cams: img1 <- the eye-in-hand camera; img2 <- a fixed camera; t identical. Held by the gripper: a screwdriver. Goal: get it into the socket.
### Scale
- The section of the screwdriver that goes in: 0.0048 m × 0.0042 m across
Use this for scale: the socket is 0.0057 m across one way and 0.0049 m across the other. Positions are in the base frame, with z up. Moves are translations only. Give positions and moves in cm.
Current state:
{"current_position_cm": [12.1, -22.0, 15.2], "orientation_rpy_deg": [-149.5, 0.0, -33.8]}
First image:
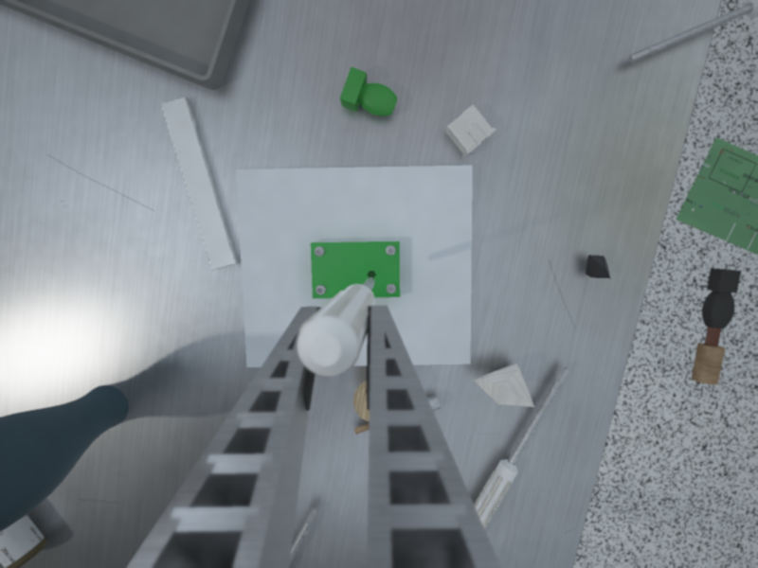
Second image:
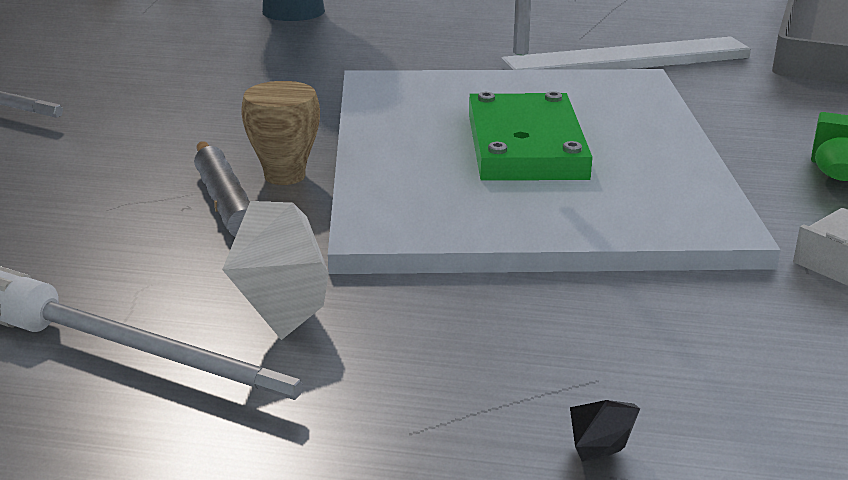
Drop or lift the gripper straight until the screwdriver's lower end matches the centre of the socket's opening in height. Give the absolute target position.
[12.1, -22.0, 12.5]
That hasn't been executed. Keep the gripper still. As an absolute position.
[12.1, -22.0, 15.2]
